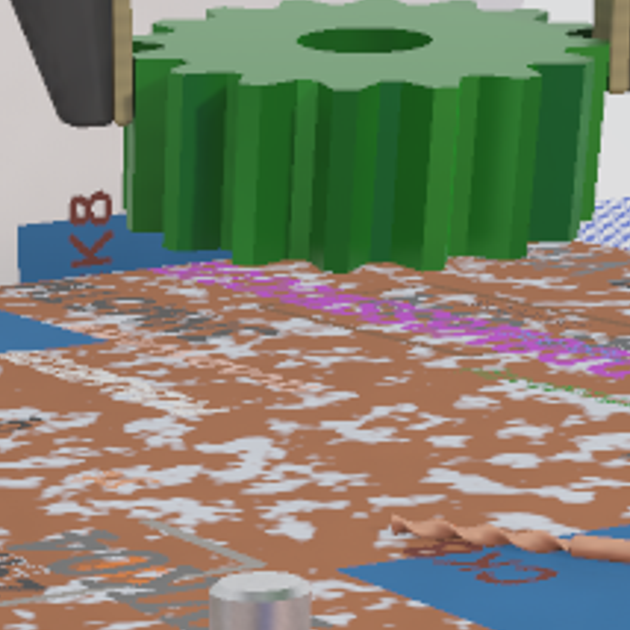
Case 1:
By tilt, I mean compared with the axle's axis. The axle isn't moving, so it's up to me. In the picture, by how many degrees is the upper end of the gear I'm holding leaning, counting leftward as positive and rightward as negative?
-3°
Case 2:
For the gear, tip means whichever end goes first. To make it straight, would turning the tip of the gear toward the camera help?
Yes
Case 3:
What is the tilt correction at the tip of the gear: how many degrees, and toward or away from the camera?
7° toward the camera
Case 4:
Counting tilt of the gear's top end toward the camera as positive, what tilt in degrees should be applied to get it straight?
-7°
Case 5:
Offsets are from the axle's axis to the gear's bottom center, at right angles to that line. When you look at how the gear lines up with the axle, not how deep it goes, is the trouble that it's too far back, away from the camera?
Yes
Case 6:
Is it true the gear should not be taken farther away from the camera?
Yes
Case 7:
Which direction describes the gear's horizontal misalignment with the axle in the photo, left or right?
Right
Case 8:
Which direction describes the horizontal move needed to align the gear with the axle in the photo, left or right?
Left
